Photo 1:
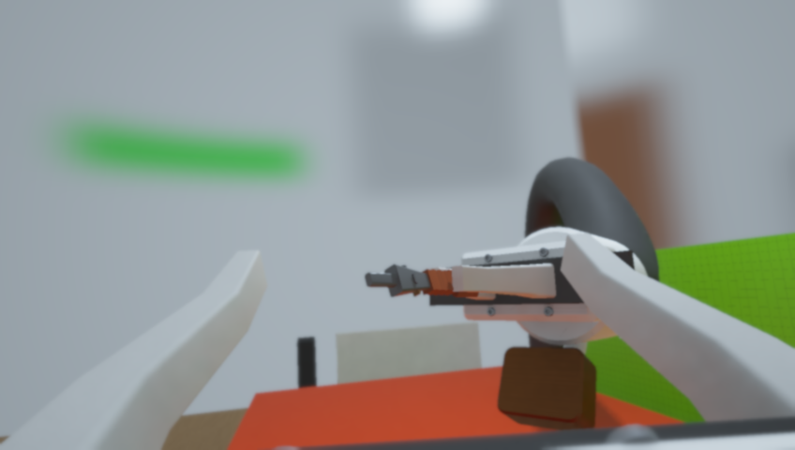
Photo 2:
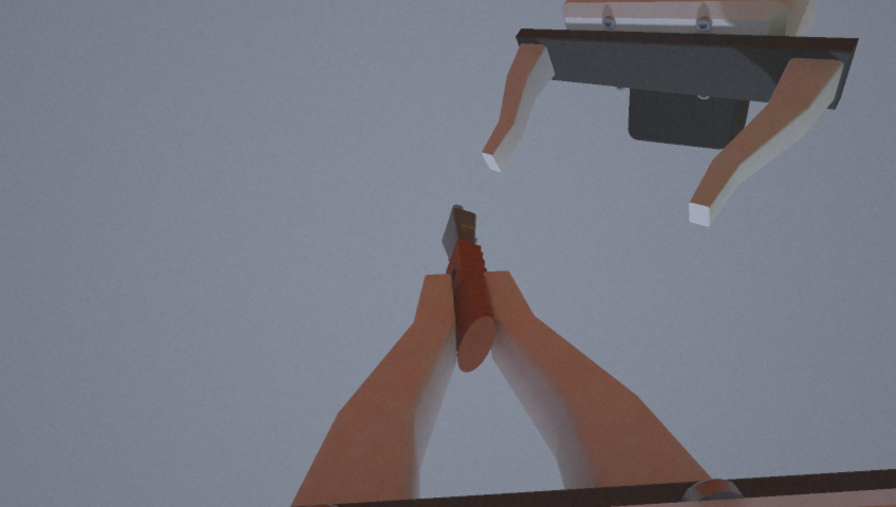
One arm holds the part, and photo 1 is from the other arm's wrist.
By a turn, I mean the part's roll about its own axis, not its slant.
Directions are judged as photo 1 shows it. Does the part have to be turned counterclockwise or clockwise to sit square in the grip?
clockwise
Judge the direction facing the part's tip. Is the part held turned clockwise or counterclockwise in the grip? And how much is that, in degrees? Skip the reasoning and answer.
counterclockwise, 20 deg
